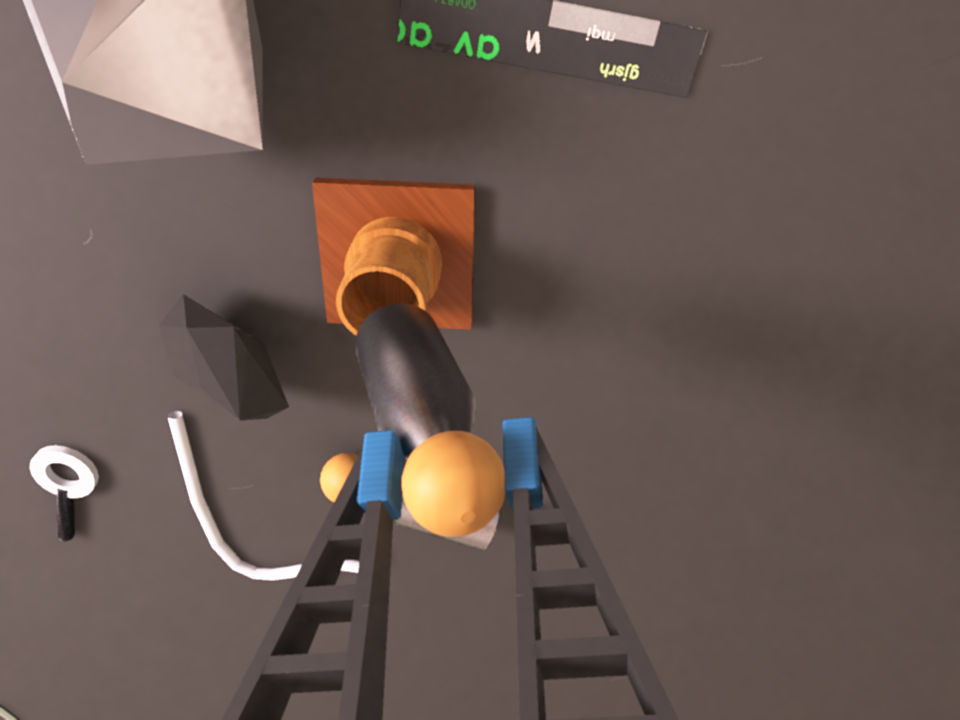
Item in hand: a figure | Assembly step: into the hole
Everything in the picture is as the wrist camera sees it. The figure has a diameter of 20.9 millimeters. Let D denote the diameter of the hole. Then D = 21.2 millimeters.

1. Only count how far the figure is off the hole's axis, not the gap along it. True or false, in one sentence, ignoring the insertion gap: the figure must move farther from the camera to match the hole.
True, it must move farther from the camera.
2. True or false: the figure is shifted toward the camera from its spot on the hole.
True
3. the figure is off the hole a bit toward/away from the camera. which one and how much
toward, 2.9 mm
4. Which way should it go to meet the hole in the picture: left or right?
Left
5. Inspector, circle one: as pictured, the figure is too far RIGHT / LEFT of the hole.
Right
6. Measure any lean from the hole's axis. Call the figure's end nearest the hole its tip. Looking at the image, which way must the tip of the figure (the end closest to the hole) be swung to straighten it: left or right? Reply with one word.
right
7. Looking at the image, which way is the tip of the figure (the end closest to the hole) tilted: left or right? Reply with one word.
left
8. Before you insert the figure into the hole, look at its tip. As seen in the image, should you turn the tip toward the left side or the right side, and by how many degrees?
The right side, 17 degrees
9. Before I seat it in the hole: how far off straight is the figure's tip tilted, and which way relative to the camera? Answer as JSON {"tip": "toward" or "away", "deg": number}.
{"tip": "away", "deg": 10}
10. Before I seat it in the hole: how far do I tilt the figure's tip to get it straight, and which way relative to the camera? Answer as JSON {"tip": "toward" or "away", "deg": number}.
{"tip": "toward", "deg": 10}
